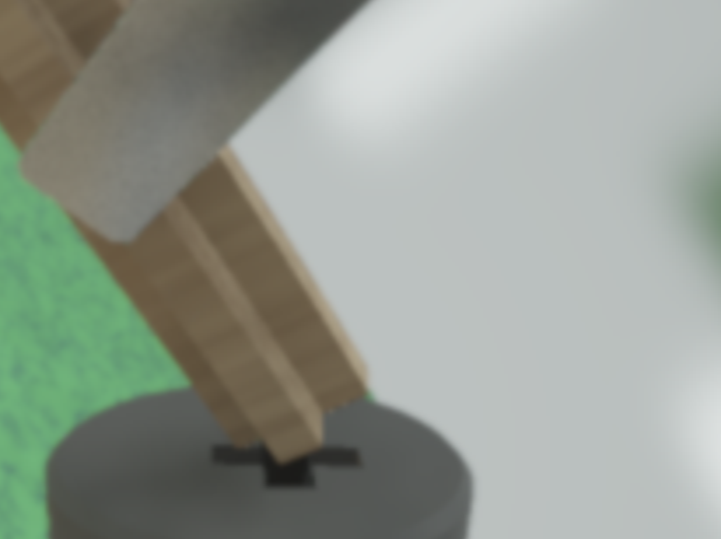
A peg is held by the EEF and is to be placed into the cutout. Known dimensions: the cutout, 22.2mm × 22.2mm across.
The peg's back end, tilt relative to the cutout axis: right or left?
left
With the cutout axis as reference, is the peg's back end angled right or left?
left
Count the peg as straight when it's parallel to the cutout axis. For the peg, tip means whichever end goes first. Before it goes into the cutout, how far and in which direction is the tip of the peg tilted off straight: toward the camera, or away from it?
16° away from the camera
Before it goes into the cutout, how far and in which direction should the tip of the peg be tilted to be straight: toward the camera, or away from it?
16° toward the camera
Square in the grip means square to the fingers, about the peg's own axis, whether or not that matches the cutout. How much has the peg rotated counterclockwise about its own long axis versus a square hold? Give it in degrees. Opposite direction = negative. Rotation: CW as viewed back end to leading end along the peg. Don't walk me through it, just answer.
-8
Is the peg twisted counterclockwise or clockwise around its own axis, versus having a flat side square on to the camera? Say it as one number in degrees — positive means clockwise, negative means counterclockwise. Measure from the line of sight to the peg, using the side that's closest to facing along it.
20
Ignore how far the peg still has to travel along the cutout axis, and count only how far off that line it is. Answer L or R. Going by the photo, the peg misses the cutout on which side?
R
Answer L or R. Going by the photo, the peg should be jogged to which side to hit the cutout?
L
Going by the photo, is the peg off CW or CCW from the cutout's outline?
It's off 8° CW.
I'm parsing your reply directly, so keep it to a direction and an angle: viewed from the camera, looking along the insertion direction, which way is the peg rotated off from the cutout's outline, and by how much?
clockwise 8°
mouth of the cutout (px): (286, 455)
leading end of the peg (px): (304, 410)
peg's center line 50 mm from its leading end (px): (112, 129)
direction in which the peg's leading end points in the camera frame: [0.53, 0.69, 0.49]
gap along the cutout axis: 7 mm
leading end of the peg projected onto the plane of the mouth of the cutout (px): (301, 454)
